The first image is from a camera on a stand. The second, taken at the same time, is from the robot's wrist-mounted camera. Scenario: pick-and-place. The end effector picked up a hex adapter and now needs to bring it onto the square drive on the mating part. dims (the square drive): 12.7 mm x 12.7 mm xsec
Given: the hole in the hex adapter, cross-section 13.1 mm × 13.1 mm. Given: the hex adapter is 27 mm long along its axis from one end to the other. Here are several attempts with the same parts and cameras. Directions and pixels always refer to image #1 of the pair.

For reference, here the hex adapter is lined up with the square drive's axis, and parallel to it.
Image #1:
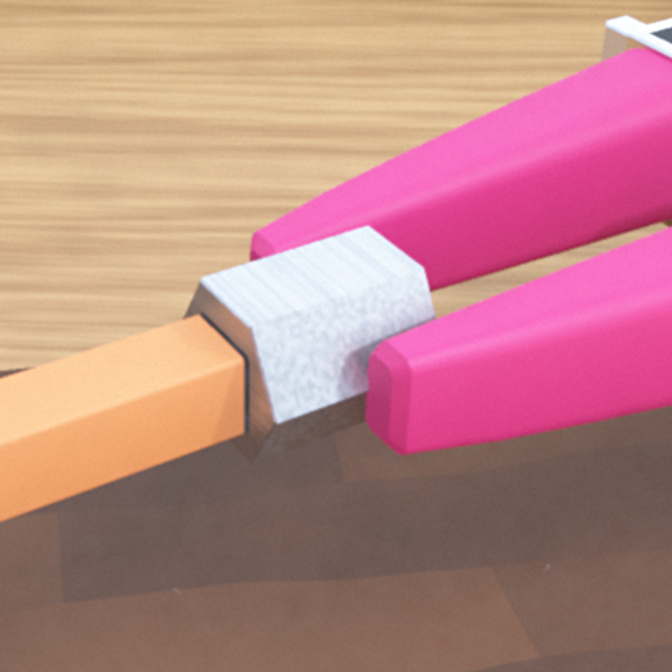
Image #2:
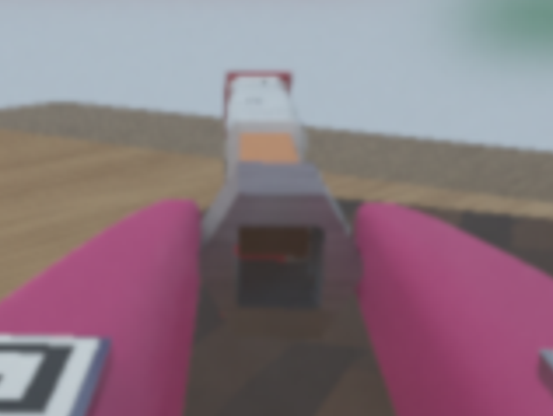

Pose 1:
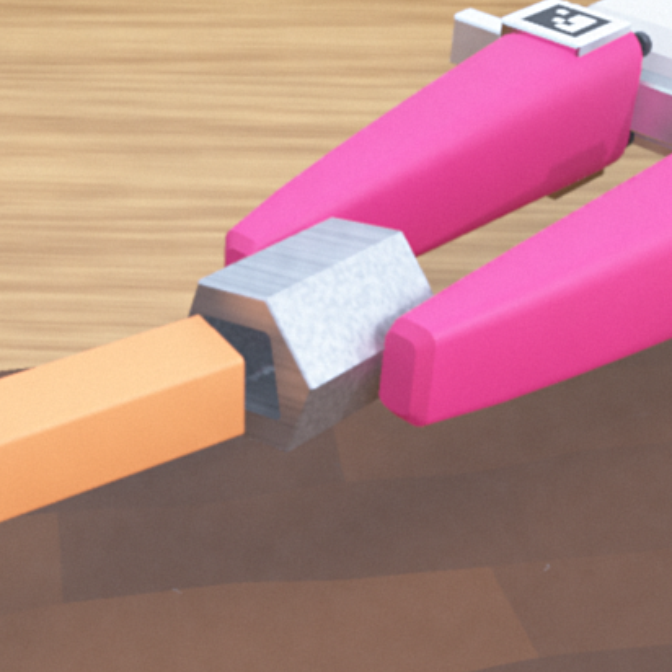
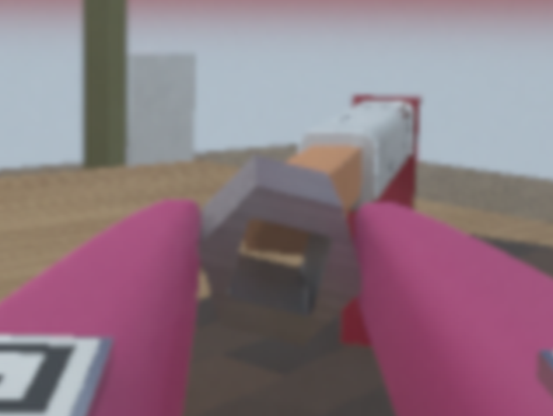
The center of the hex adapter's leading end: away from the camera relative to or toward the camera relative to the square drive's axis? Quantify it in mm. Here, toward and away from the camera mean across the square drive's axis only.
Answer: Away, 0.2 mm
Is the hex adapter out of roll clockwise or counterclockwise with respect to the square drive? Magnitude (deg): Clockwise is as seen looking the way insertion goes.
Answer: Clockwise, 13 degrees
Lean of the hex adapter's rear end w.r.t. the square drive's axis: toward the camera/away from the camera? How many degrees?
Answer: Away, 13 degrees
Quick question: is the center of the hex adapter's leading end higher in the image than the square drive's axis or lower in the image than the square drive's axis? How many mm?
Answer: 0.0 mm

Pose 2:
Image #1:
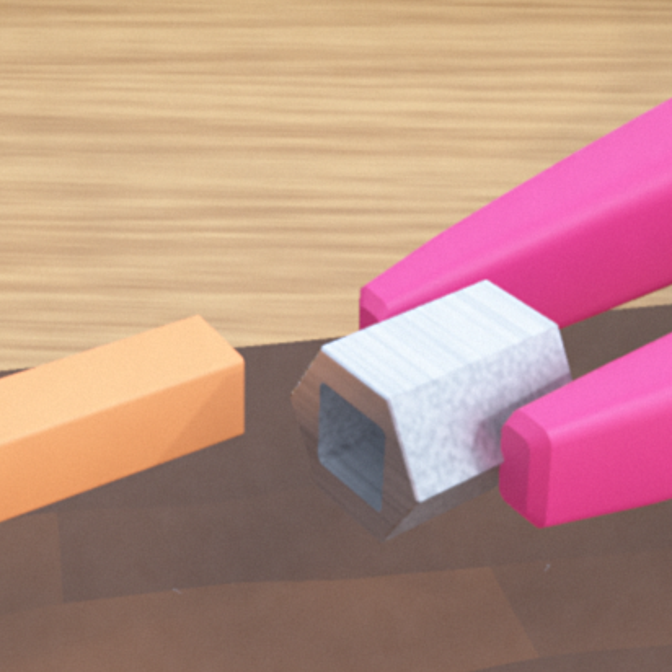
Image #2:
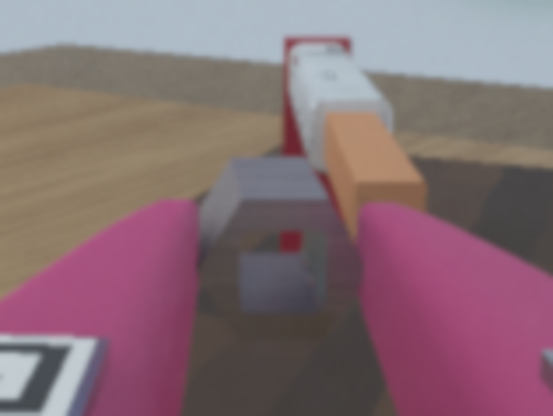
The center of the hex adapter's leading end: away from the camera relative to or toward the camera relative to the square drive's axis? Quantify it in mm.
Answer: Toward, 17.4 mm
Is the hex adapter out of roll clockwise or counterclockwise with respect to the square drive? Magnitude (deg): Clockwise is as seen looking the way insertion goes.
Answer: Clockwise, 1 degree
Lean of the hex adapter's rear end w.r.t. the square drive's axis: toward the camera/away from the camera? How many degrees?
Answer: Away, 3 degrees
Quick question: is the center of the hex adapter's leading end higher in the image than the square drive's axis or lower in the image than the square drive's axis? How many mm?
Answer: Lower, 14.6 mm
